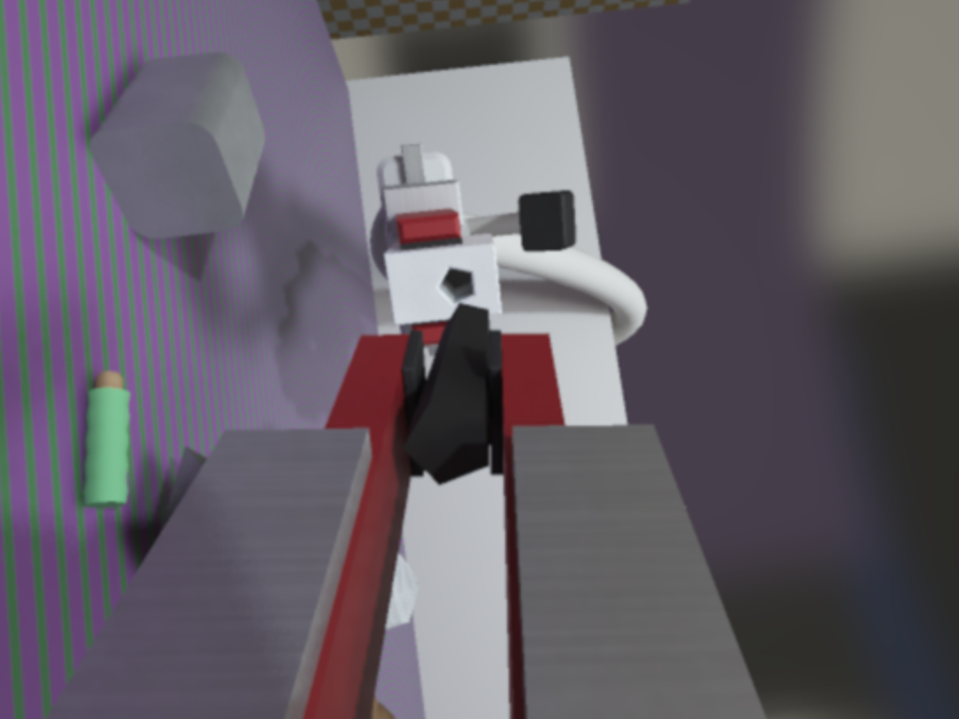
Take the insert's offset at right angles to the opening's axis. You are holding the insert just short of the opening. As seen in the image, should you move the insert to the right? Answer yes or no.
No
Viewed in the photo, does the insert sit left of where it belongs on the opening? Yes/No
No
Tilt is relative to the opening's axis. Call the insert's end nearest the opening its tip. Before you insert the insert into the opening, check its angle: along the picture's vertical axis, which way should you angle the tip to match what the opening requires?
Up
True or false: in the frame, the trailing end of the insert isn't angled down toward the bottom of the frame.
True
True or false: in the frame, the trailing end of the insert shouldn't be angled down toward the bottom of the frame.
False
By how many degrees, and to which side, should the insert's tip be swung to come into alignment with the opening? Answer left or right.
2 degrees, left
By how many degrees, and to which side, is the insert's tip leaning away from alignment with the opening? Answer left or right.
2 degrees, right
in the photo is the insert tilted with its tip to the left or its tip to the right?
right
